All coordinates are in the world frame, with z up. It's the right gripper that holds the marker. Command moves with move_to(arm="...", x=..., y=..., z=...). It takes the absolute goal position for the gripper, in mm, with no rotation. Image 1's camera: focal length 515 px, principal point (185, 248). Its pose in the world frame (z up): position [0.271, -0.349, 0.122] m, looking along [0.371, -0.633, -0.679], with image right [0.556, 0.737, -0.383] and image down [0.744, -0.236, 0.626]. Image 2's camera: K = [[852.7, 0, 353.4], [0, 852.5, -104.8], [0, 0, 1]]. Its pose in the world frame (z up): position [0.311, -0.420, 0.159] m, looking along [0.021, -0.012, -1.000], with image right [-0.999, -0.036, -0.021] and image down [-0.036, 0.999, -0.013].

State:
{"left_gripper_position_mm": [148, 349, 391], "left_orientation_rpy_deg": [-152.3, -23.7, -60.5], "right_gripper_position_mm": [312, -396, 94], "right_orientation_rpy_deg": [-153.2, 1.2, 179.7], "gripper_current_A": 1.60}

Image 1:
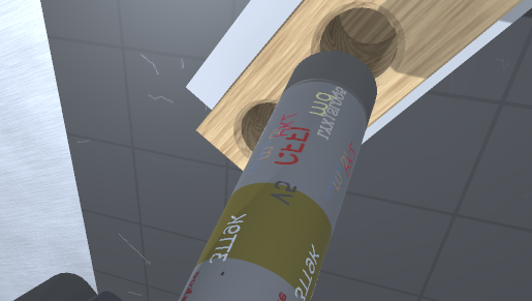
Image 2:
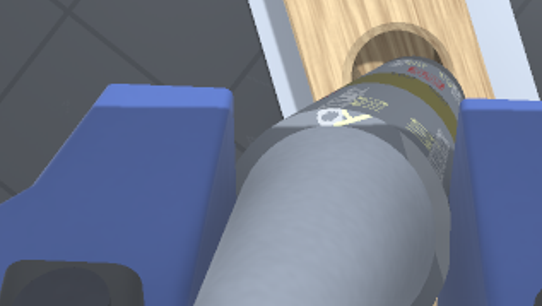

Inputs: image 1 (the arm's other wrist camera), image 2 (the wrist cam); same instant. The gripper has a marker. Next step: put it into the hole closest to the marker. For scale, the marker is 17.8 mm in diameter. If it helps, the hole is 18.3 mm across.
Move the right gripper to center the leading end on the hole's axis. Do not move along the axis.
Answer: move_to(arm="right", x=314, y=-396, z=94)
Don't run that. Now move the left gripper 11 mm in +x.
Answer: move_to(arm="left", x=159, y=349, z=391)
